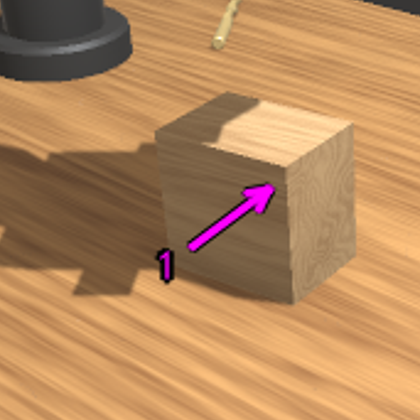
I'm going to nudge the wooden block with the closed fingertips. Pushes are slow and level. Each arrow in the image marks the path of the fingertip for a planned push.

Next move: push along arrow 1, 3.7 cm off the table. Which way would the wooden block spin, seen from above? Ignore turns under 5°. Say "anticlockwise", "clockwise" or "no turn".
anticlockwise
